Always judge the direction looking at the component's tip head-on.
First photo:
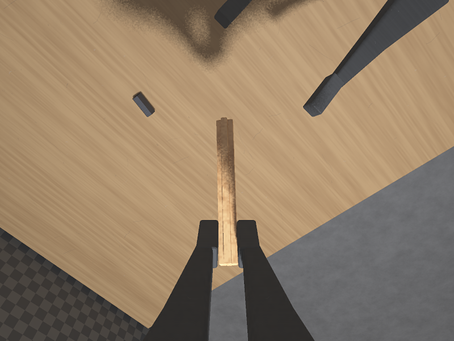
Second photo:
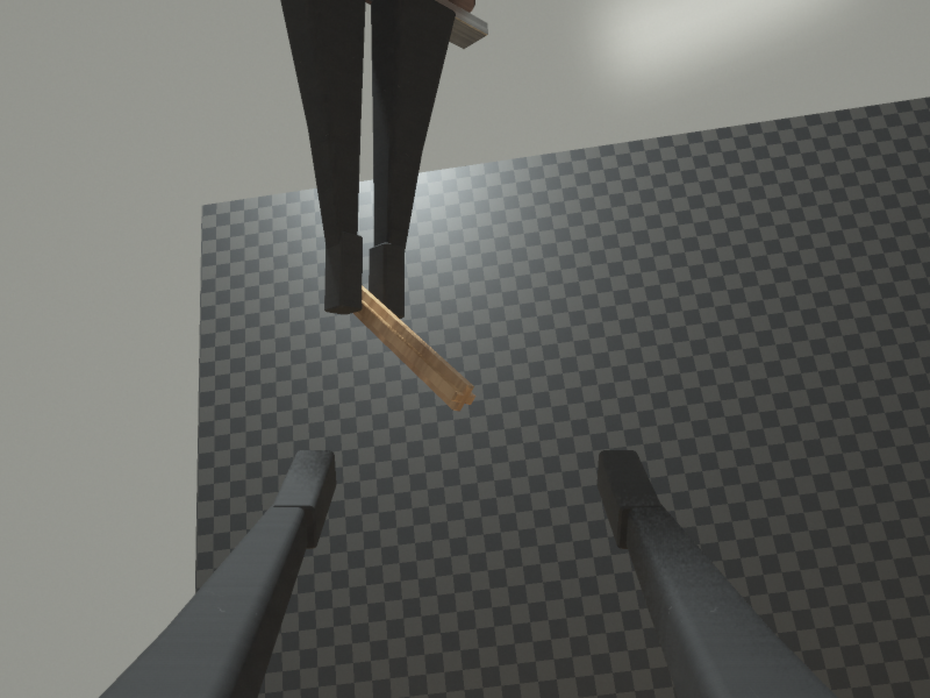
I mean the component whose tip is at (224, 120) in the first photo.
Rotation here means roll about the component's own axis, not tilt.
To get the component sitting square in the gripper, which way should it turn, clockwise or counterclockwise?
counterclockwise

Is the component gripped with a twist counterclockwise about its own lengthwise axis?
no
